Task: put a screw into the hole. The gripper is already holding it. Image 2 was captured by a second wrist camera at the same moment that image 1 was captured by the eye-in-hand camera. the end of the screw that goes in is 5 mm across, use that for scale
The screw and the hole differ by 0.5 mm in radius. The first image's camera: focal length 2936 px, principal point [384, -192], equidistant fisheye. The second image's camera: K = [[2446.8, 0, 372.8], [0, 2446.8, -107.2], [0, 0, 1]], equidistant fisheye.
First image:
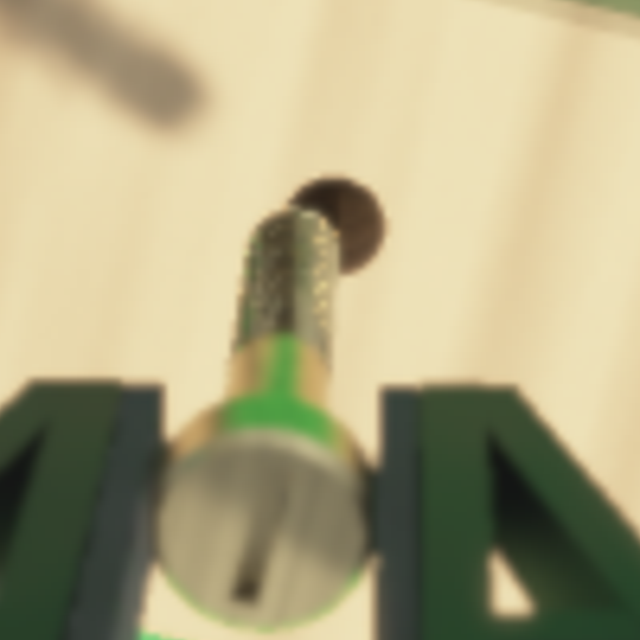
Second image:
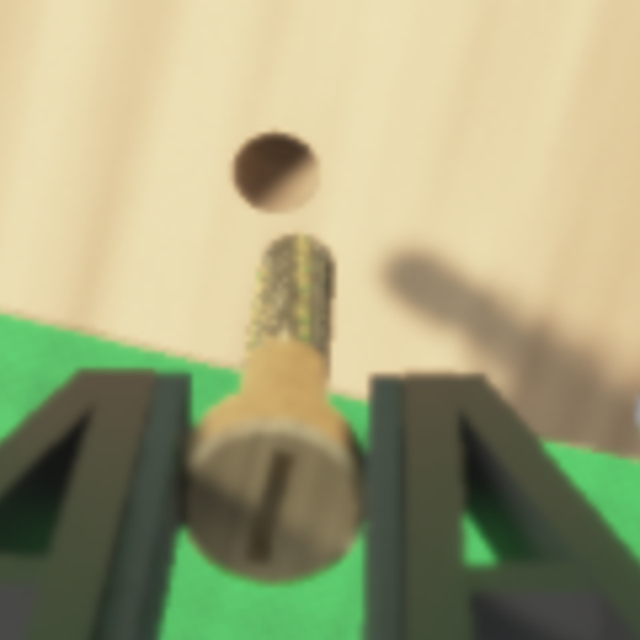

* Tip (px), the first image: [292, 250]
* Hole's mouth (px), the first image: [333, 226]
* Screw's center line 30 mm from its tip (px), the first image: [266, 489]
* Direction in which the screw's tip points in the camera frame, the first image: [0.01, -0.20, 0.98]
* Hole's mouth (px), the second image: [276, 173]
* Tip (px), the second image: [297, 268]
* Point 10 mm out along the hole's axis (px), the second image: [268, 232]
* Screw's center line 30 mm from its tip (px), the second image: [275, 467]
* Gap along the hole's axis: 11.3 mm
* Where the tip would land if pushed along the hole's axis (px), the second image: [304, 199]
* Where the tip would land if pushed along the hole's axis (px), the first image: [300, 194]

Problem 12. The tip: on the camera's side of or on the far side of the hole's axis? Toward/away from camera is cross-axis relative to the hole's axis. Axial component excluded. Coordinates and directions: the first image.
Camera's side

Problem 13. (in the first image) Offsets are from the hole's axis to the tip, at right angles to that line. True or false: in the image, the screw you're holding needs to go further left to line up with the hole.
False

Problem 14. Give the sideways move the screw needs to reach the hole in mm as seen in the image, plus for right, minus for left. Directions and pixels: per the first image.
+2.1 mm

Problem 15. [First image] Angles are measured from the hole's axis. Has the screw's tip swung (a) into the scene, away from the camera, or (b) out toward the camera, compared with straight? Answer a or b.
b
